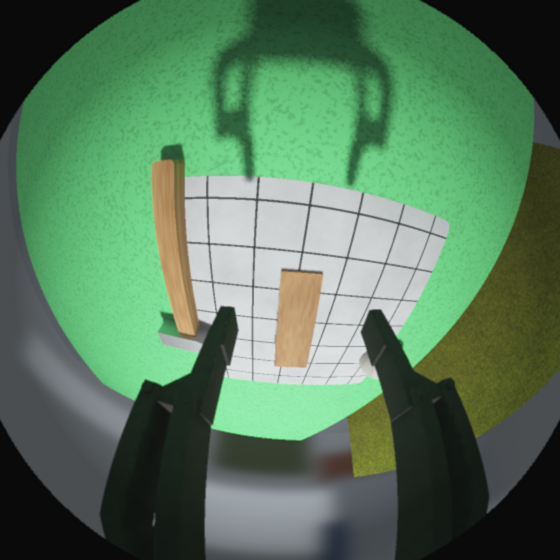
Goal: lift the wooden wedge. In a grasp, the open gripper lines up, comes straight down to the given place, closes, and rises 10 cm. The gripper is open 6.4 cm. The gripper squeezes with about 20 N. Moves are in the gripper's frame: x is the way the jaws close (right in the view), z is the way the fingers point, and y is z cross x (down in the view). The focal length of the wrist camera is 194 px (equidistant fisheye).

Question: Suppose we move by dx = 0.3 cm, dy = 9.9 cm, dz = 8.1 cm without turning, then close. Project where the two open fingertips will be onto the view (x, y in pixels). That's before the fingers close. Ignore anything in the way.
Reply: (264, 331) and (321, 332)

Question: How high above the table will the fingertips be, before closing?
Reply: 0.7 cm

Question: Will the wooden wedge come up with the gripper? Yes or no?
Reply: Yes

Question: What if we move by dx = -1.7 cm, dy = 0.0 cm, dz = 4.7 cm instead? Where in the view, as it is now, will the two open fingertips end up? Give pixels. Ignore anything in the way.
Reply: (226, 270) and (319, 272)

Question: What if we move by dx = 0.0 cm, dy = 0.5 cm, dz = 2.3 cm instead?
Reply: (245, 298) and (350, 300)

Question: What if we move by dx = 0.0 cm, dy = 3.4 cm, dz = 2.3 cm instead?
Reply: (250, 330) and (341, 331)

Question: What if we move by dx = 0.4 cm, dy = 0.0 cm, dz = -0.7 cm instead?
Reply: (242, 330) and (375, 331)

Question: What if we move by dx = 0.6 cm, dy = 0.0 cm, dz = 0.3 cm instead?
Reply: (250, 315) and (373, 317)

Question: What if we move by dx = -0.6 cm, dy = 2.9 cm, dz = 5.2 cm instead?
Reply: (246, 299) and (327, 301)

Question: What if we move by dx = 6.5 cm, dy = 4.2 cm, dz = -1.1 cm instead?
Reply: (348, 378) and (426, 366)

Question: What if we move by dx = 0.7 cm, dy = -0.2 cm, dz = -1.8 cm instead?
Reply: (244, 347) and (389, 345)
